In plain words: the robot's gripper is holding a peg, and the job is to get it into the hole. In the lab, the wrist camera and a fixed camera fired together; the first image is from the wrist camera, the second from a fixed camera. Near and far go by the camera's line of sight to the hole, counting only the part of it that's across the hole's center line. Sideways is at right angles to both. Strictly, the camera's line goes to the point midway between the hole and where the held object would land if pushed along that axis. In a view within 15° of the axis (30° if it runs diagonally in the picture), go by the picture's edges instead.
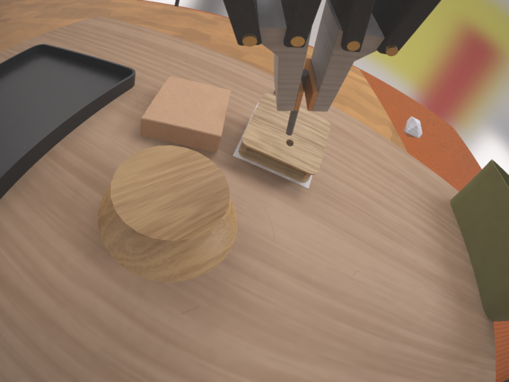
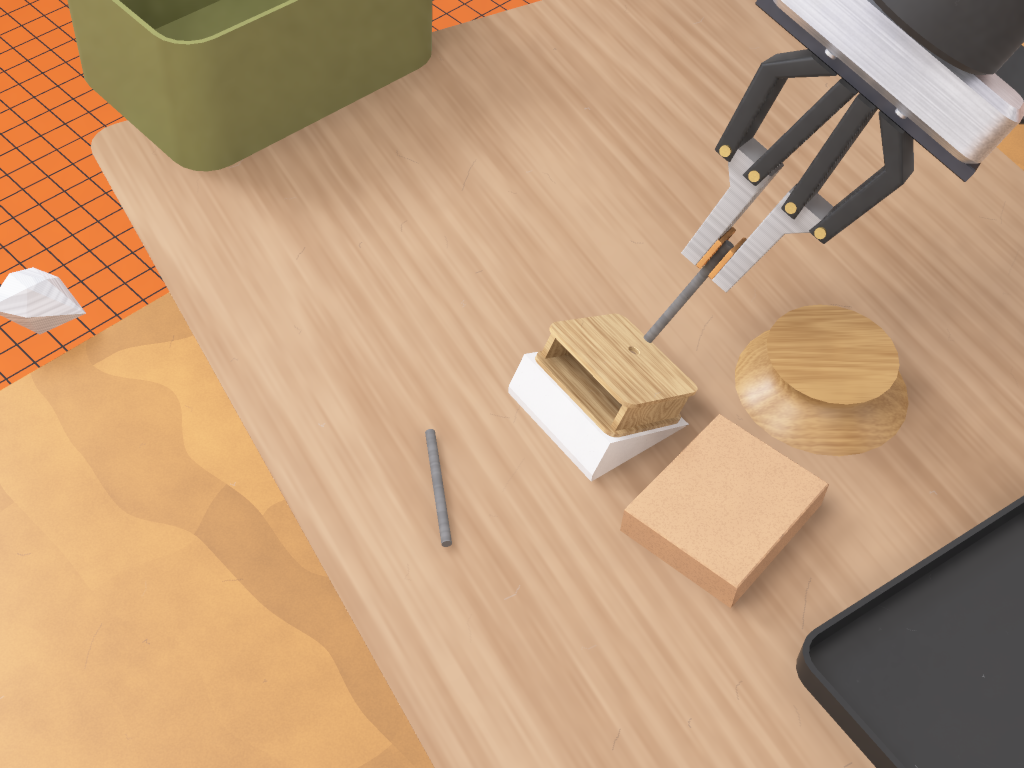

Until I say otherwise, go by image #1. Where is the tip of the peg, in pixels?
[289, 132]
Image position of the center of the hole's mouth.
[289, 142]
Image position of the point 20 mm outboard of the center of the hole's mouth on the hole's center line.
[299, 127]
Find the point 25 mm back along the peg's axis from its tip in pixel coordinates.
[294, 111]
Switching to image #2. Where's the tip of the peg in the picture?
[647, 339]
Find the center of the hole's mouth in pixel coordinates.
[634, 350]
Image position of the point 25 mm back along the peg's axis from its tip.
[682, 299]
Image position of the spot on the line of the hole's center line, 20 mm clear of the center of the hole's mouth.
[653, 314]
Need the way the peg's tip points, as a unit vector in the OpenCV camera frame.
[-0.53, 0.66, 0.54]
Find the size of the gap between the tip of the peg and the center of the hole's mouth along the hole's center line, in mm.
9.4
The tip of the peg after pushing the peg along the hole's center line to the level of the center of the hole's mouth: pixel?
[638, 356]
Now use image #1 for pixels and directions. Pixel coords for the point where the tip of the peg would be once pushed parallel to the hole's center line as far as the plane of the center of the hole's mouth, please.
[285, 139]
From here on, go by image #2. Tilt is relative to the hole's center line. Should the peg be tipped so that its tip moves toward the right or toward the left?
Its tip should move toward the right.
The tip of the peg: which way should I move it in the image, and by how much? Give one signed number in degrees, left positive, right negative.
-10.6°
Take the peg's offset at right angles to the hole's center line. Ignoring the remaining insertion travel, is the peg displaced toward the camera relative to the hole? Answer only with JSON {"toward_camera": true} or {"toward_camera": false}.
{"toward_camera": true}
